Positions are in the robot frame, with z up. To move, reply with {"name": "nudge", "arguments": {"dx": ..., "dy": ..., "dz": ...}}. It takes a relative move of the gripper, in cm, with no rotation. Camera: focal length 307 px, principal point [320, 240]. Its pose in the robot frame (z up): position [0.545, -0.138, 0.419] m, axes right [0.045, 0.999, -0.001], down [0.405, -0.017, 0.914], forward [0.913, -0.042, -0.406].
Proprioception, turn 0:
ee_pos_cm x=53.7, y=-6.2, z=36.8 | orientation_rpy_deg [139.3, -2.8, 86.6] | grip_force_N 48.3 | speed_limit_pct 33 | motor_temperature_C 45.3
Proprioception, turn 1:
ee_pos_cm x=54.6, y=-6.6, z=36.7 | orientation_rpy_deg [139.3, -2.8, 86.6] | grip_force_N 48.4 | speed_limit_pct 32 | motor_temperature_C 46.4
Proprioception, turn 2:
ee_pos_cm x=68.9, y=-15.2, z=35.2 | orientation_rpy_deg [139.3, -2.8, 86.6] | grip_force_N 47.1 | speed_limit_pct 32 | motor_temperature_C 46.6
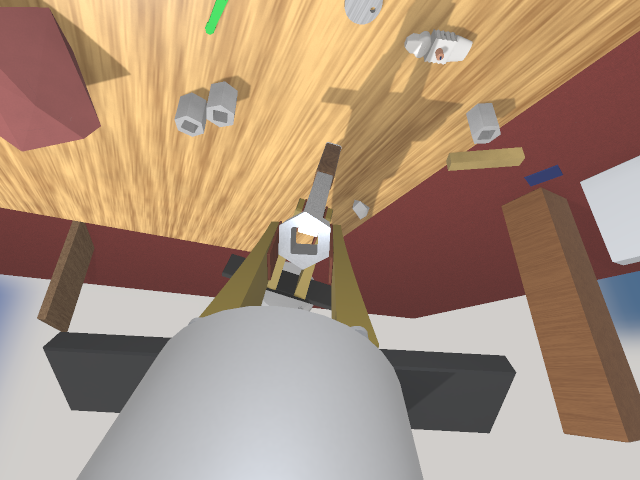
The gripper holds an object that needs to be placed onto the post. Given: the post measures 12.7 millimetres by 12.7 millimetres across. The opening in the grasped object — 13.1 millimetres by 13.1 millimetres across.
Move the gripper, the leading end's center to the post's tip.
{"name": "nudge", "arguments": {"dx": 1.0, "dy": 0.0, "dz": -0.9}}
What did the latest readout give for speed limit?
32%
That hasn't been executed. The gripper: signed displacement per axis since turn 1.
x=14.3, y=-8.6, z=-1.5
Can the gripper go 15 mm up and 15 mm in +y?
{"name": "nudge", "arguments": {"dx": 0.0, "dy": 1.5, "dz": 1.5}}
